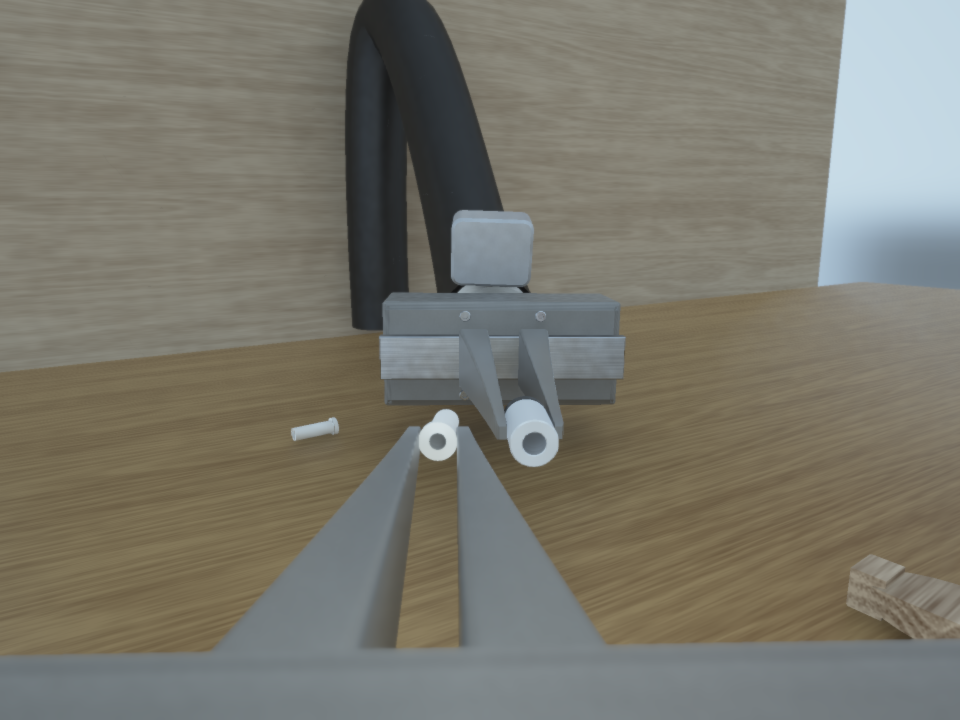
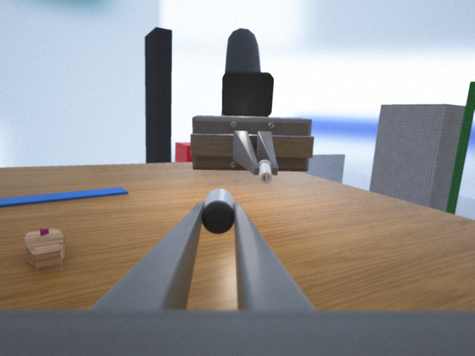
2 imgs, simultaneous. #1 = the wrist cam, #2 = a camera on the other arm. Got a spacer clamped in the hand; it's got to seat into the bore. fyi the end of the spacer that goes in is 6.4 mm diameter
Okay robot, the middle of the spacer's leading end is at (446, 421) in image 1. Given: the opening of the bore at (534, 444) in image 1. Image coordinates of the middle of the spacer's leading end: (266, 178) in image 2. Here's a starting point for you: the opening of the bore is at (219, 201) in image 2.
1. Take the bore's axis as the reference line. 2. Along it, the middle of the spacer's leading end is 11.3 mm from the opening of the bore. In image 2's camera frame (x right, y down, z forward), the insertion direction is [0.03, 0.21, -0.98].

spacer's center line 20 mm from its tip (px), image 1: (438, 439)
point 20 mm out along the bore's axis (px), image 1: (544, 471)
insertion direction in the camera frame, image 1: [-0.04, -0.21, 0.98]
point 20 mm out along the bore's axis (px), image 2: (220, 191)
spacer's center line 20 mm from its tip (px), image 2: (264, 167)
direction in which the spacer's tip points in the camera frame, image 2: [-0.05, 0.31, -0.95]
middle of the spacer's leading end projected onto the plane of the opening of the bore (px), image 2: (268, 182)
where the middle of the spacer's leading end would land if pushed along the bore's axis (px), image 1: (446, 409)

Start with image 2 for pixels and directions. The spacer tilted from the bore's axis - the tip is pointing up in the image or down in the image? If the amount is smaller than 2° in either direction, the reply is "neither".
down

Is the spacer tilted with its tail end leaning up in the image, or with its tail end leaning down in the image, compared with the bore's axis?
up

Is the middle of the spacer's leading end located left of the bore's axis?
no

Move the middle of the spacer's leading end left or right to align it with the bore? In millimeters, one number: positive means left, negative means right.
24.2

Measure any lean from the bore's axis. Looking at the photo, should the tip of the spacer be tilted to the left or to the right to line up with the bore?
To the right.

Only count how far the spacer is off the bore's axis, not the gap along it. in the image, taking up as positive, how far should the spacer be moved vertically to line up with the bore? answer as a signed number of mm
-9.5 mm

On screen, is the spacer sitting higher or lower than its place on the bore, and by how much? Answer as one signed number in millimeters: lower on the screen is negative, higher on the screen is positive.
+9.5 mm

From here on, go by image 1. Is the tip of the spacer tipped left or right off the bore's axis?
right

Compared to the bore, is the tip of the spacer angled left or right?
Right.
